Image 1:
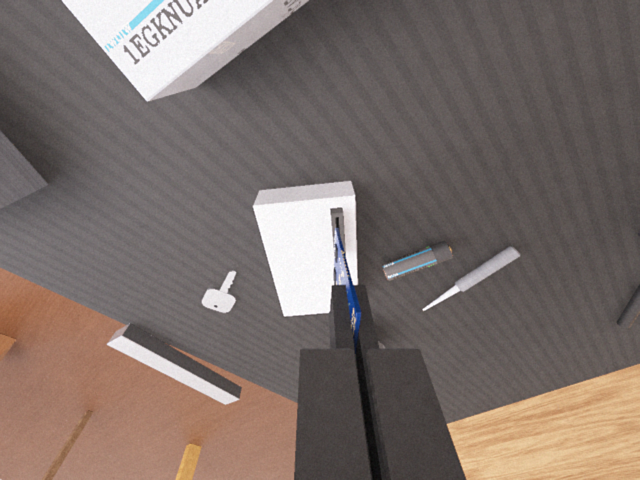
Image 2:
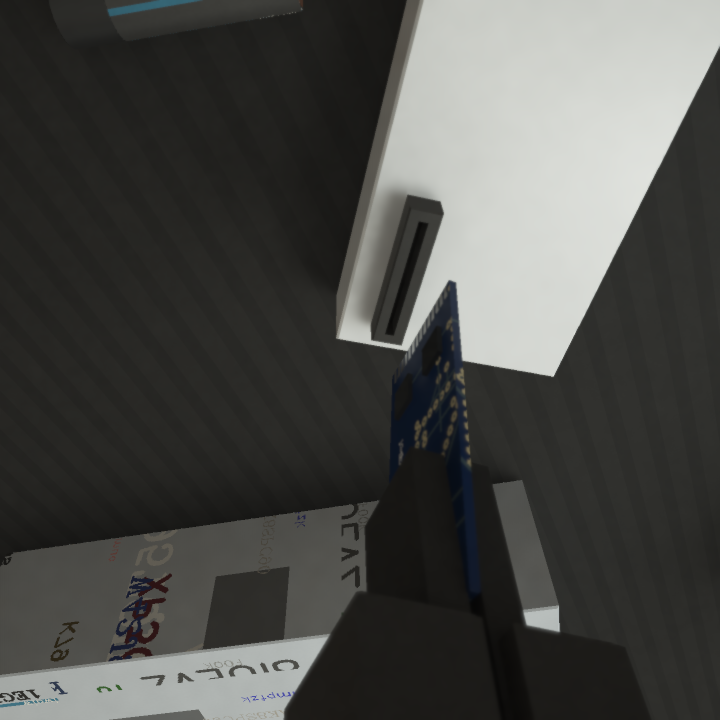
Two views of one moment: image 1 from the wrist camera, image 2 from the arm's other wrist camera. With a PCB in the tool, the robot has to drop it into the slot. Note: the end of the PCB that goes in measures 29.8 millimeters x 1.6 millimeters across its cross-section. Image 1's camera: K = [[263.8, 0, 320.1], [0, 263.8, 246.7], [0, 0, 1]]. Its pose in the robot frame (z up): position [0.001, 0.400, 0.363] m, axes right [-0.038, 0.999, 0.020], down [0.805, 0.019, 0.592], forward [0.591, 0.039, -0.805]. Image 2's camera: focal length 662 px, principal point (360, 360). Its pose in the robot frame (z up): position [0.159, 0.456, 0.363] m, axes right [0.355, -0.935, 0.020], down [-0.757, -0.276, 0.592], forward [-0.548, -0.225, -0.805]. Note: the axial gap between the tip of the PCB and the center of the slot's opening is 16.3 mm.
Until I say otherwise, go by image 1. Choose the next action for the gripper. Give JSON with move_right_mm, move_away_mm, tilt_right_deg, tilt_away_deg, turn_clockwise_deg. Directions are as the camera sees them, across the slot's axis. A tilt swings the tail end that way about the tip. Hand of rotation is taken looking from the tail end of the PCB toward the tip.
{"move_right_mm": 3.0, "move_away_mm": 2.6, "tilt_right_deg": -3, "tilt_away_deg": 8, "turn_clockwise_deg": -8}
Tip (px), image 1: (335, 251)
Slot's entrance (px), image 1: (338, 238)
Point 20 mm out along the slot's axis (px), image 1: (341, 258)
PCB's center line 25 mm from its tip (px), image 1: (340, 277)
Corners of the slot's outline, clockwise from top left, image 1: (335, 217), (339, 217), (341, 257), (338, 257)
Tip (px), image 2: (422, 332)
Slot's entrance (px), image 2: (405, 281)
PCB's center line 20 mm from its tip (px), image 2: (423, 400)
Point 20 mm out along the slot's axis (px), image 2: (412, 329)
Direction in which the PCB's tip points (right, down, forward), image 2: [0.06, -0.69, 0.72]
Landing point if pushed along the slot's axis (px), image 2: (415, 293)
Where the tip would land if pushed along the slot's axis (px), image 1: (333, 235)
